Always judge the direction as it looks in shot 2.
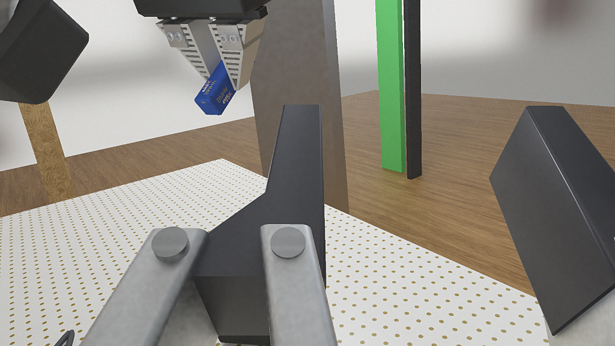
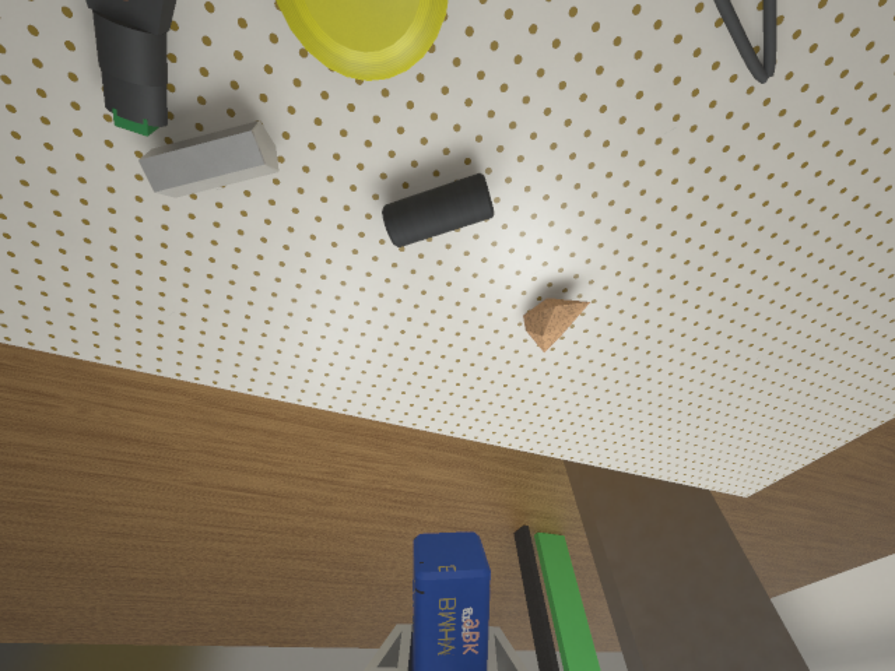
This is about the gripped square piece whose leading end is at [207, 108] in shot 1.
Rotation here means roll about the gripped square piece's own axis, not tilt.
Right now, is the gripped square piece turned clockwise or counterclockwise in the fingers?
Counterclockwise
